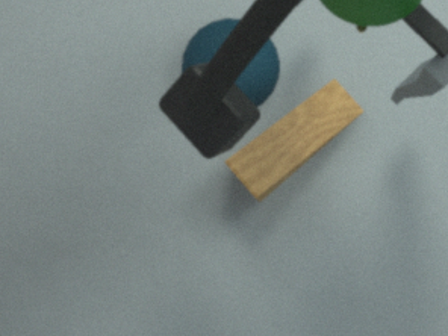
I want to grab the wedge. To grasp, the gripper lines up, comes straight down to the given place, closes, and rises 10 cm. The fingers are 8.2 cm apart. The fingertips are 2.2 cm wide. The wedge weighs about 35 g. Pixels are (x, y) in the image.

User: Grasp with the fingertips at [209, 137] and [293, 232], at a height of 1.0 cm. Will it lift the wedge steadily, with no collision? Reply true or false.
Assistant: true
